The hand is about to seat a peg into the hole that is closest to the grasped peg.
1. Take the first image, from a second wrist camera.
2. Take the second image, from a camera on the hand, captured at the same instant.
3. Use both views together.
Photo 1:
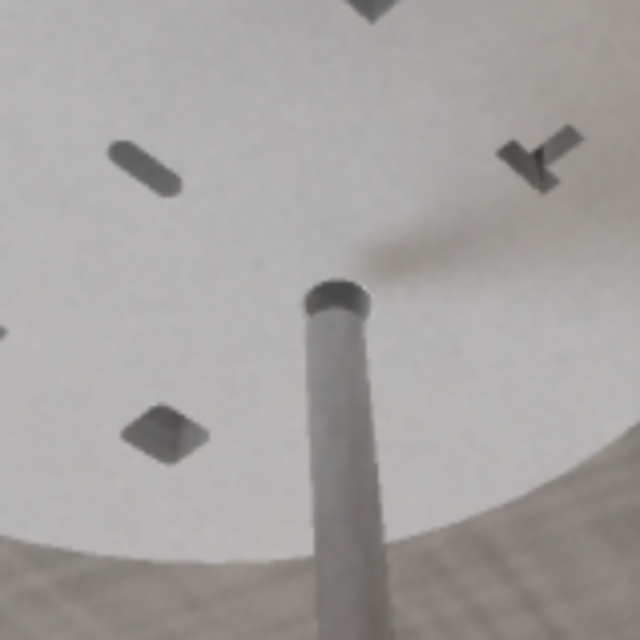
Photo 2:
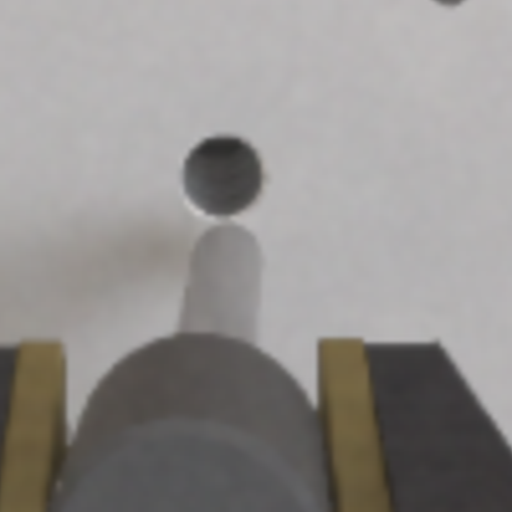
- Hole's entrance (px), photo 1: (338,307)
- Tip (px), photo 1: (334,330)
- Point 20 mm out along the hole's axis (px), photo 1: (334,495)
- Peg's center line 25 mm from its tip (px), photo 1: (353,601)
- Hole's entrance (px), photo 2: (222,177)
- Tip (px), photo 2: (227,258)
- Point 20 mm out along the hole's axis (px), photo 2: (230,254)
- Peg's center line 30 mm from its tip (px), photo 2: (203,430)
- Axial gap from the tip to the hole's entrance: 6.7 mm
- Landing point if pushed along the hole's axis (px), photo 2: (225,232)
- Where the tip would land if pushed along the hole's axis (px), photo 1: (335,273)

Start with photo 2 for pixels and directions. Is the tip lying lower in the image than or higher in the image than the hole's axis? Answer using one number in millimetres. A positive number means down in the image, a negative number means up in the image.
3.9

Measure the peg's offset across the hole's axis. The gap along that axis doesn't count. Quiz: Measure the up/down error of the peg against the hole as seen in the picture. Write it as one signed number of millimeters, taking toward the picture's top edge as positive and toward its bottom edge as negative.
-3.9 mm

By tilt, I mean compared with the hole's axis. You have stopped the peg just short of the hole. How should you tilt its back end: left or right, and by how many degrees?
Right, 4°

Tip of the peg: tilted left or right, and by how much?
Right by 4°
